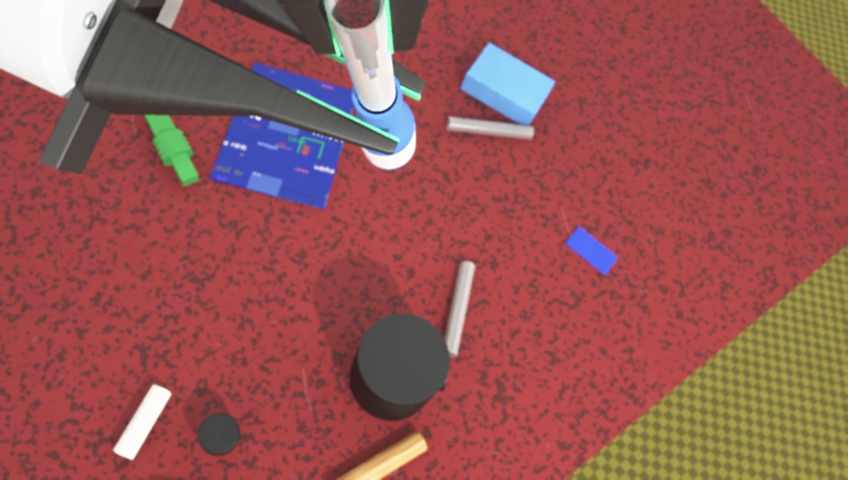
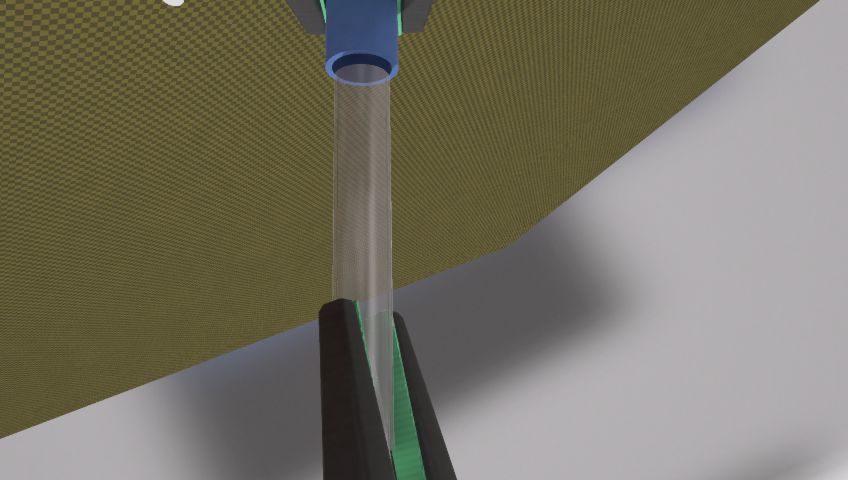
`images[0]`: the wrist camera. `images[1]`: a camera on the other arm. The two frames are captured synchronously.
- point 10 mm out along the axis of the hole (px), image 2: (362, 115)
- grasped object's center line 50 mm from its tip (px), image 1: (363, 37)
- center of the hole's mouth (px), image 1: (376, 93)

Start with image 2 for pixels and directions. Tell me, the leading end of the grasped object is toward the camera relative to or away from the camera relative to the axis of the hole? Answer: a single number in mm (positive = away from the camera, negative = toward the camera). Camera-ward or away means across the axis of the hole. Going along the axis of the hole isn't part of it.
0.0
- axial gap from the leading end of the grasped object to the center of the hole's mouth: 2.0 mm
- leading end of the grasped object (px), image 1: (376, 92)
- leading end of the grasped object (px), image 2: (362, 77)
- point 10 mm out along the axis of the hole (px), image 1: (374, 85)
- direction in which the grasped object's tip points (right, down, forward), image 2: [-0.02, -0.97, 0.25]
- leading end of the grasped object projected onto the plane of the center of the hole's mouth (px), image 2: (362, 68)
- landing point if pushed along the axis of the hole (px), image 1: (376, 93)
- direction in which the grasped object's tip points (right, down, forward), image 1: [-0.01, 0.02, 1.00]
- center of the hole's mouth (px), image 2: (362, 68)
